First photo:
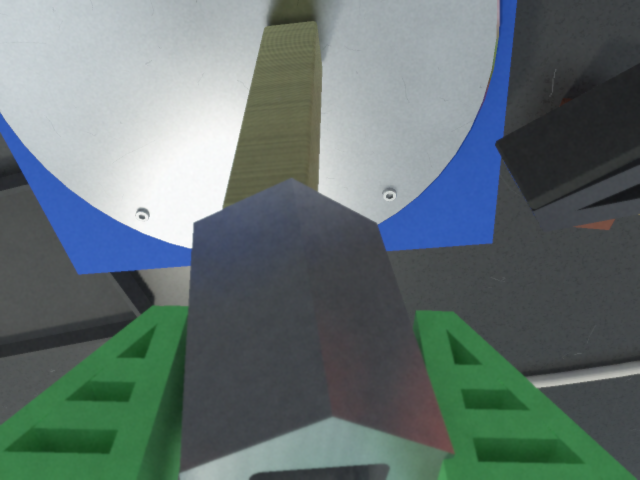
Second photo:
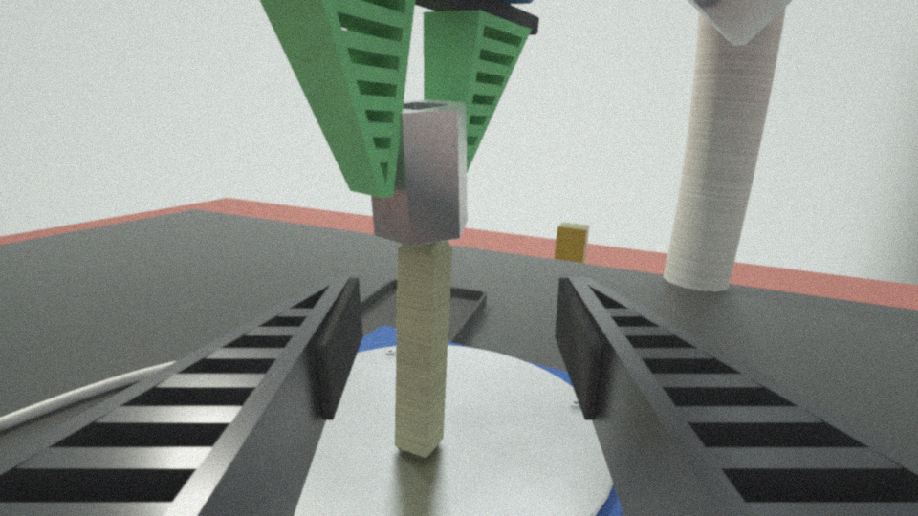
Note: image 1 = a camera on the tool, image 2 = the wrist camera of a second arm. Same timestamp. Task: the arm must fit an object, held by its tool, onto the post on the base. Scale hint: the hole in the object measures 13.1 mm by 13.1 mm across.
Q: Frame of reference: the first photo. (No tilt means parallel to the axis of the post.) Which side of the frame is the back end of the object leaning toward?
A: Right
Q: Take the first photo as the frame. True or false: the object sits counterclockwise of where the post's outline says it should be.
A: False.
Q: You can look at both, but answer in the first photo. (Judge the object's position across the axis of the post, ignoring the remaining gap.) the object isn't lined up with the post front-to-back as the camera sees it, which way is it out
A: forward, toward the camera
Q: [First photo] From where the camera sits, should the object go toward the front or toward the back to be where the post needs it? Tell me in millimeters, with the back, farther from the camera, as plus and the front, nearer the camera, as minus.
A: +0.6 mm
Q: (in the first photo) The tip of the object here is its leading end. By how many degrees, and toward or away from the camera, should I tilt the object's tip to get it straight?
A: 2.1 degrees, toward the camera.
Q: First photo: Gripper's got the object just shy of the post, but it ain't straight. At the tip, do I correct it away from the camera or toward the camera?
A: Toward
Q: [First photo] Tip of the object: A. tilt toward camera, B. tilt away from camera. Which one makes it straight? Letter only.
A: A
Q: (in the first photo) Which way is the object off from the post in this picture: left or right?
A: right
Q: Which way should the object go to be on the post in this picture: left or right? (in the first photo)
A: left
